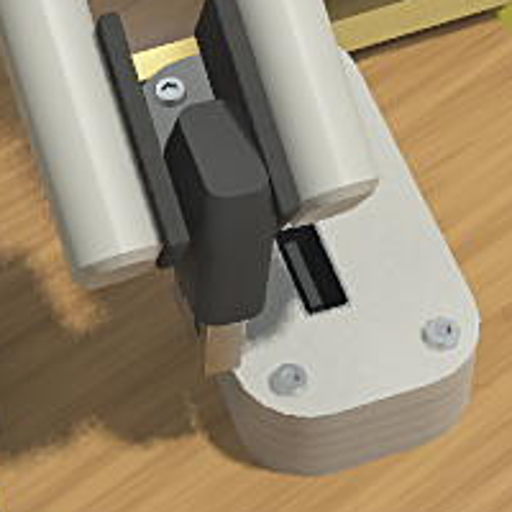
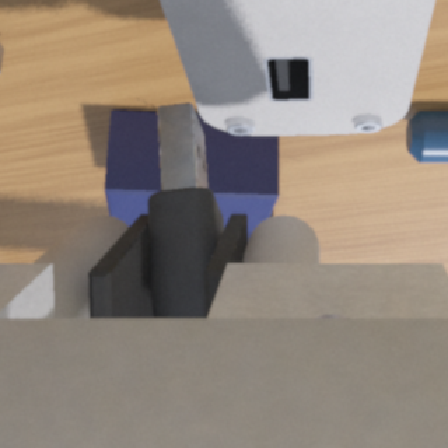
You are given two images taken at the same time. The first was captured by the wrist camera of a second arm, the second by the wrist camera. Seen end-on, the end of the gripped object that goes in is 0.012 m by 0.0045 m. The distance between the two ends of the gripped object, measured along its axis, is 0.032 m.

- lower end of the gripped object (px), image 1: [206, 330]
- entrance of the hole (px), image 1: [310, 267]
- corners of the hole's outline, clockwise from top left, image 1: [271, 233], [312, 221], [349, 303], [307, 316]
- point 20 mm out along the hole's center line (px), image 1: [310, 162]
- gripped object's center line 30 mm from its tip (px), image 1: [221, 160]
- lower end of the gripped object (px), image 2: [181, 120]
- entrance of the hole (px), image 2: [289, 80]
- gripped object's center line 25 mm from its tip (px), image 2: [193, 306]
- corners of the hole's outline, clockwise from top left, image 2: [266, 58], [309, 57], [310, 99], [272, 100]
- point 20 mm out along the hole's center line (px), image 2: [290, 230]
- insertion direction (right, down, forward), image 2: [-0.02, -0.92, 0.39]
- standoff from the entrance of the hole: 2.8 mm
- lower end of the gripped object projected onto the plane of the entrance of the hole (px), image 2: [182, 101]
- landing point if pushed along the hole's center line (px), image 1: [207, 343]
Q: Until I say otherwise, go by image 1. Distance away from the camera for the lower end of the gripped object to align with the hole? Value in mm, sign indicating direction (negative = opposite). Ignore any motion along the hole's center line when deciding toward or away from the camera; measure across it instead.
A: 10.1
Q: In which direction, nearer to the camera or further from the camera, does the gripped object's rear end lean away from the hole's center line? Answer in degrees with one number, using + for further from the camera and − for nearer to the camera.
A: 1
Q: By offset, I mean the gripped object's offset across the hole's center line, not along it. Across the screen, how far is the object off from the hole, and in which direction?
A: 12.4 mm to the left
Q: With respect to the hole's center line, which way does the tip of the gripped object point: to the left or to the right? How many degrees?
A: left, 6 degrees
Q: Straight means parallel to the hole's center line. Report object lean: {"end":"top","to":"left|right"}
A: {"end":"top","to":"right"}
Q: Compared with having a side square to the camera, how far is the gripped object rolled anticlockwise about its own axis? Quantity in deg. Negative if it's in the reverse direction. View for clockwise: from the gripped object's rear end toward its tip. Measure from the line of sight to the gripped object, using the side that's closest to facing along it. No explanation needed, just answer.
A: 22
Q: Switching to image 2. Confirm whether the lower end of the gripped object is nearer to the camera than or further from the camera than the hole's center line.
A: further
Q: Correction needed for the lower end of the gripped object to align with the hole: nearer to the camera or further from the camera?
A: nearer
